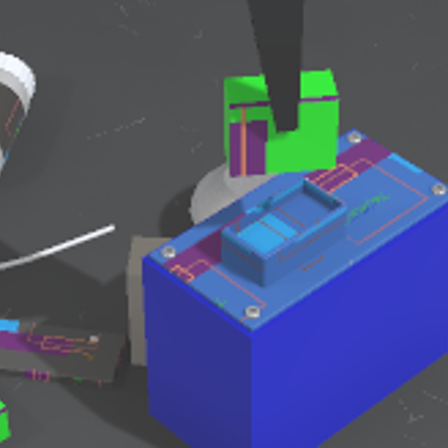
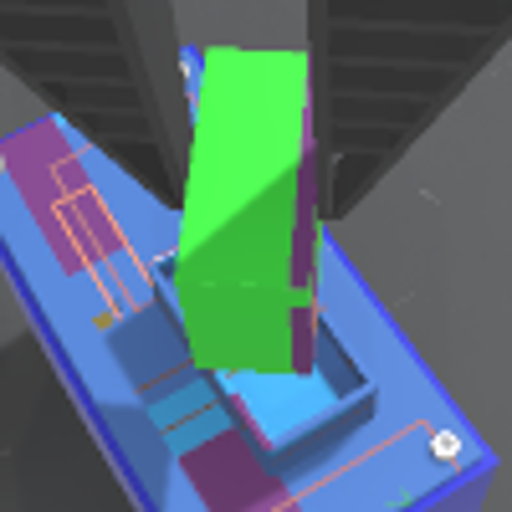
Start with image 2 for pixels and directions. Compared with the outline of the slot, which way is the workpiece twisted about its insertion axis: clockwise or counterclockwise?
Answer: It's twisted clockwise.
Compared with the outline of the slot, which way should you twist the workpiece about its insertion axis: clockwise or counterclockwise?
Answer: Twist it counterclockwise.
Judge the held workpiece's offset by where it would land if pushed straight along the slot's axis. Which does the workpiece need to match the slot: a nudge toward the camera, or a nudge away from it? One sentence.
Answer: It needs a nudge away from the camera.
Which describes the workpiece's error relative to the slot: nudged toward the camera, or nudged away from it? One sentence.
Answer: It's nudged toward the camera.
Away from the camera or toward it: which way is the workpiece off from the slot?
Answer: toward
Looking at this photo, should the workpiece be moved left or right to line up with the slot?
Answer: It should be moved left.
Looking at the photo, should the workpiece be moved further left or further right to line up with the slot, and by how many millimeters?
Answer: Further left, 2.0 mm
